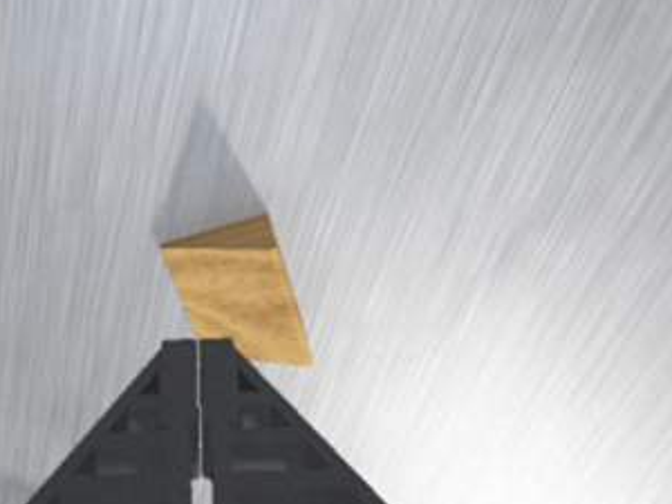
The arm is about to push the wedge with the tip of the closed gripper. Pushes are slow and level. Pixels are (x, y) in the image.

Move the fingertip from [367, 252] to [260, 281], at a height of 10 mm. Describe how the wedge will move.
It slides, and turns counterclockwise by about 20° (seen from above).
